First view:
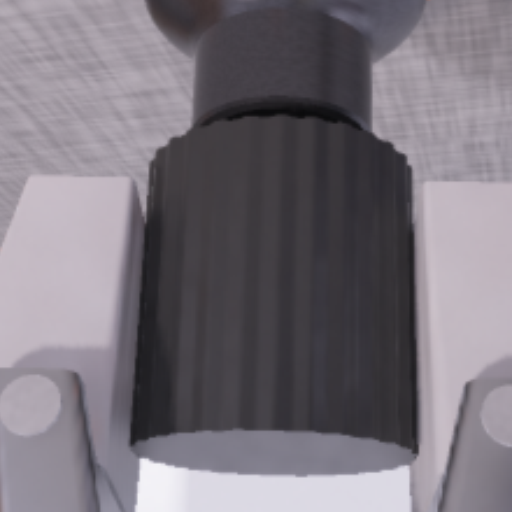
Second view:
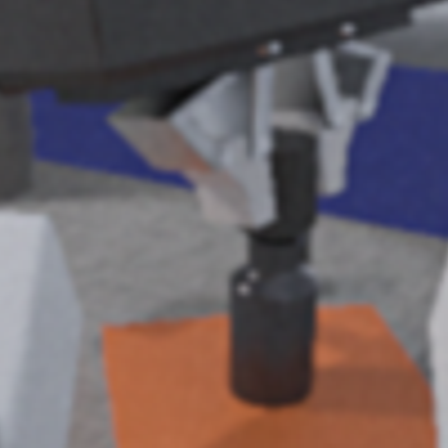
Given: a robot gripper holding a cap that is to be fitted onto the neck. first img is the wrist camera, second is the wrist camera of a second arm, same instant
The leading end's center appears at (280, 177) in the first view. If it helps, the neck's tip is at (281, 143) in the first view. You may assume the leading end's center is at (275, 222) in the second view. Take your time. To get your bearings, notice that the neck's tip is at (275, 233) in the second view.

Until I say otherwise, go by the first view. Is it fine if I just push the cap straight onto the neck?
Yes. It's lined up and straight, so slide it straight on.
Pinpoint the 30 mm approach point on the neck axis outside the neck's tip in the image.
(273, 458)
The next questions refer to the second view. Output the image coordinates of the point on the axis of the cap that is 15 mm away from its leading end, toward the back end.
(277, 175)
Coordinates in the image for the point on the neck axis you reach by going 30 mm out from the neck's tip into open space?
(278, 137)
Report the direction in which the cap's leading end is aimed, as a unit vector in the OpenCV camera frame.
[-0.01, 0.89, 0.46]
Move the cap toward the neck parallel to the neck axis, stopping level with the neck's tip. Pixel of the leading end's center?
(275, 233)
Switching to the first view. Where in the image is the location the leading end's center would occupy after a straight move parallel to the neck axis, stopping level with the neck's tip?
(281, 143)
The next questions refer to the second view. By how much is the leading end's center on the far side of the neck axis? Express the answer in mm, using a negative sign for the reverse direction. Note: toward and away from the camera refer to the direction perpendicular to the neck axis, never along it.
0.0
